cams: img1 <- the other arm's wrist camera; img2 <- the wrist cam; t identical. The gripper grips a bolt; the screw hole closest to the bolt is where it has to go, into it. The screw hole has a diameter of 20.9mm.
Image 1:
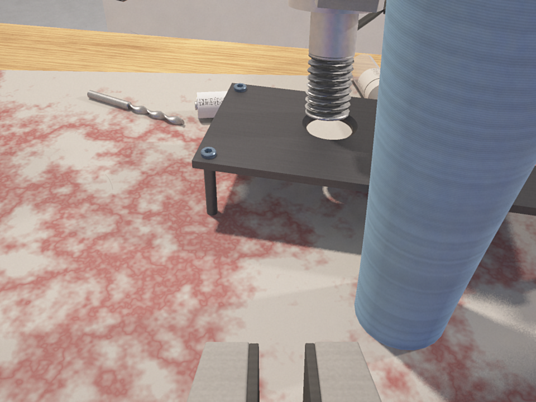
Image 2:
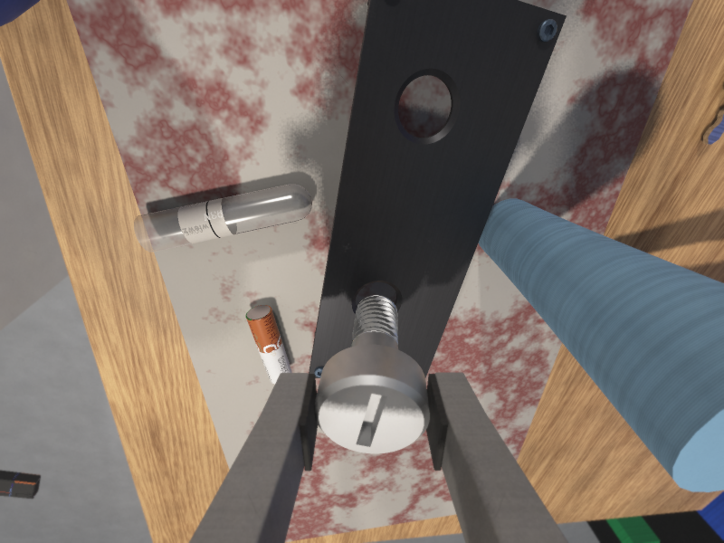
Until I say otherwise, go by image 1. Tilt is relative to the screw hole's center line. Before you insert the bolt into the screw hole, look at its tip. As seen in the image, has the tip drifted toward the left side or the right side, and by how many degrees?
The right side, 2.0 degrees
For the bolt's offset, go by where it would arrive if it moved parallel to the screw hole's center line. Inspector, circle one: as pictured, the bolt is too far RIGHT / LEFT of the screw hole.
Left
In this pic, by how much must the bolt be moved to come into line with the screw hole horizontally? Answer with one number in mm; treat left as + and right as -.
-1.9 mm
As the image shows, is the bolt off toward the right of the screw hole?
No
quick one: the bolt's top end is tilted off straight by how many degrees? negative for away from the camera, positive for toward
-11.7°
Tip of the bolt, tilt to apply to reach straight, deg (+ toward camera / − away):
-11.7°
